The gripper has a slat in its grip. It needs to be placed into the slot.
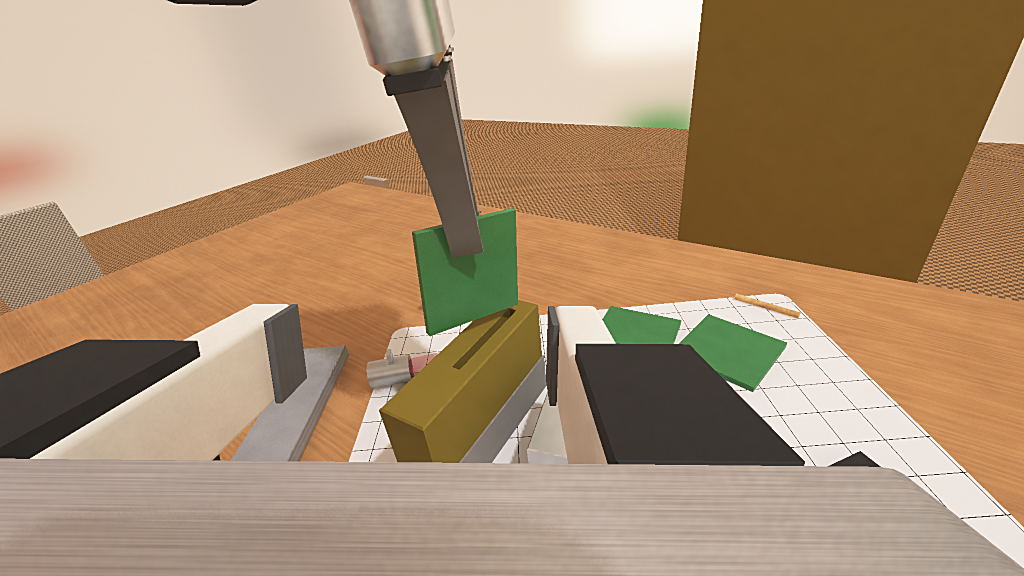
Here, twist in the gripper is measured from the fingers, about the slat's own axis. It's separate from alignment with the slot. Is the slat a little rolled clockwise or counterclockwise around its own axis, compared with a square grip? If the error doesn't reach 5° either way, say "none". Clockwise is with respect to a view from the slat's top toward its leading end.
counterclockwise

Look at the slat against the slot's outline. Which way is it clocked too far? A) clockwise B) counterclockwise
A

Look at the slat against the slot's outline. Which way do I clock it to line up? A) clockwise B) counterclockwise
B

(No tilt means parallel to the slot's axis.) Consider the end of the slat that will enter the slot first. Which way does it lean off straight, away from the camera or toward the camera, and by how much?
Toward the camera, 3°

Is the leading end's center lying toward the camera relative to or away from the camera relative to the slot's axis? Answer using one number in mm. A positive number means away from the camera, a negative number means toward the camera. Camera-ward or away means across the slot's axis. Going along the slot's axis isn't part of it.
8

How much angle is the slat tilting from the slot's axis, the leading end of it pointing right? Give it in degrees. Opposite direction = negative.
-4
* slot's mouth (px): (486, 335)
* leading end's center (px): (474, 318)
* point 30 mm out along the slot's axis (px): (479, 293)
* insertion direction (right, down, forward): [0.10, 0.85, 0.52]
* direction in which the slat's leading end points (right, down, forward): [0.03, 0.88, 0.47]
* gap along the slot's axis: 8 mm
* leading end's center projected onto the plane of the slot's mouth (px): (476, 329)
